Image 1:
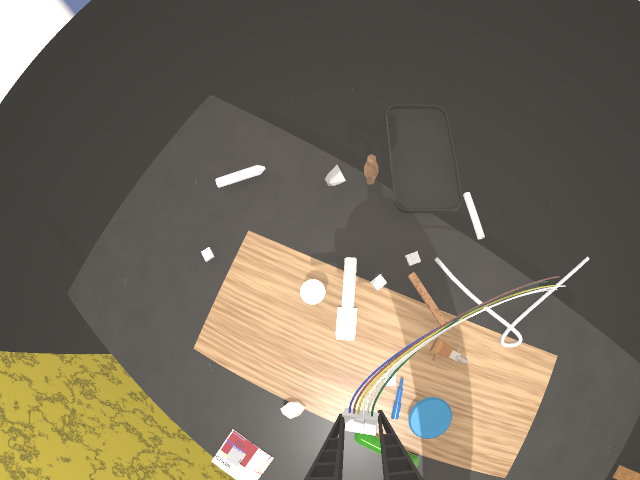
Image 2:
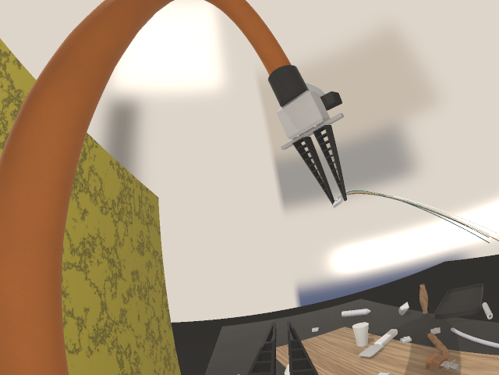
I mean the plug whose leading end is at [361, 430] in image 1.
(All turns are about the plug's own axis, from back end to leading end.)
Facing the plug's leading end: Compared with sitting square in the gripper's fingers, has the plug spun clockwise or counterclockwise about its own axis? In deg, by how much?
Counterclockwise, 16°

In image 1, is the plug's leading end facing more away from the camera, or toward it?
Away

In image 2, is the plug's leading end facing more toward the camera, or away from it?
Toward

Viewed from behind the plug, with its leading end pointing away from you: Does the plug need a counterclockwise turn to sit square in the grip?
Yes

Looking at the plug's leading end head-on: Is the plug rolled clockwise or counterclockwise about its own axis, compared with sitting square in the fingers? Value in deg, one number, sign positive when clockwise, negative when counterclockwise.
-16

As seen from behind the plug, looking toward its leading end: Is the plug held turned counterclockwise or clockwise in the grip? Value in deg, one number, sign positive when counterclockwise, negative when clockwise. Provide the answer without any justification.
-16
